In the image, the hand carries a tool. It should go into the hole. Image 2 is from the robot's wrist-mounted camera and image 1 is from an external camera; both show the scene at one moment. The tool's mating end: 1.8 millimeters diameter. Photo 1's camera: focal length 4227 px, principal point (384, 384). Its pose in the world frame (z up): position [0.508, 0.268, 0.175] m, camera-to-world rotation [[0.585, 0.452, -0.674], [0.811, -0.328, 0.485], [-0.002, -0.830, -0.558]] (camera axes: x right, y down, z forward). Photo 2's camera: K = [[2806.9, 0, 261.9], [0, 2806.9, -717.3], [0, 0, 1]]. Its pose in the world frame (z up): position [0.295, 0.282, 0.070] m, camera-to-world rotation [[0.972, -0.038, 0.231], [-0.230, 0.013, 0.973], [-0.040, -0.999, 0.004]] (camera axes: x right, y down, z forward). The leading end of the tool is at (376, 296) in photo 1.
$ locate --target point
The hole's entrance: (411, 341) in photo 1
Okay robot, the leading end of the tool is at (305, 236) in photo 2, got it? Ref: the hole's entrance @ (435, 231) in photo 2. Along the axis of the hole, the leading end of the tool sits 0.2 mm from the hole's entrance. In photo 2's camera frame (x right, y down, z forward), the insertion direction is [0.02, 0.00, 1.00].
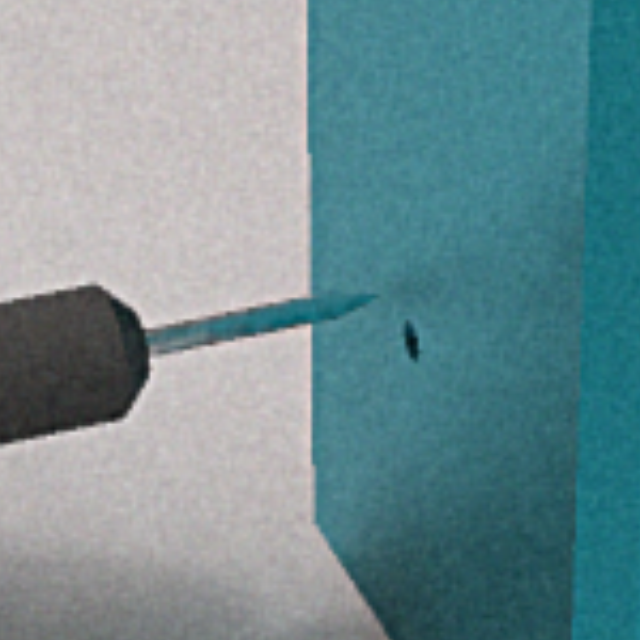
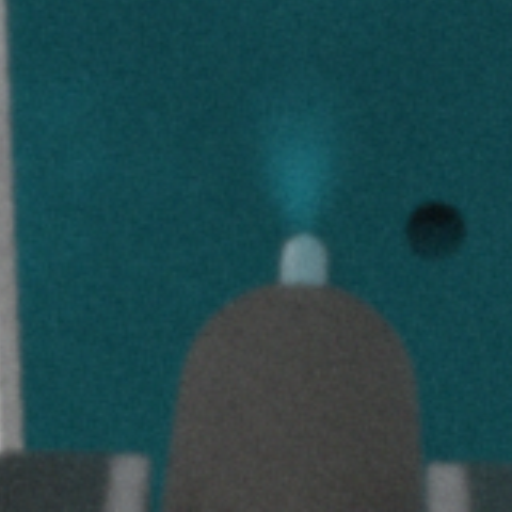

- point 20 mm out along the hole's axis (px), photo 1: (108, 407)
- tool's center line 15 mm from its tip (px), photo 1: (152, 342)
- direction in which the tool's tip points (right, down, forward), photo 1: [0.93, -0.20, 0.29]
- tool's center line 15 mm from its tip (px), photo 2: (299, 370)
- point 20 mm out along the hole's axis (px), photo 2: (460, 417)
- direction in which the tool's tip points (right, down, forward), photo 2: [0.03, 0.00, 1.00]
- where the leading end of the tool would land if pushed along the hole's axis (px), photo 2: (305, 235)
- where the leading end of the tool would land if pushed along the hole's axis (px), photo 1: (378, 295)

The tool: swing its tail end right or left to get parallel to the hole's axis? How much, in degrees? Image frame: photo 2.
right, 1°

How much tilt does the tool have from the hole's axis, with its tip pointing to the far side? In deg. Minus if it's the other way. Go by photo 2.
0

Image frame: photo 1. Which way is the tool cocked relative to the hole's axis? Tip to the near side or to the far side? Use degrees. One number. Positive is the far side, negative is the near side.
-1
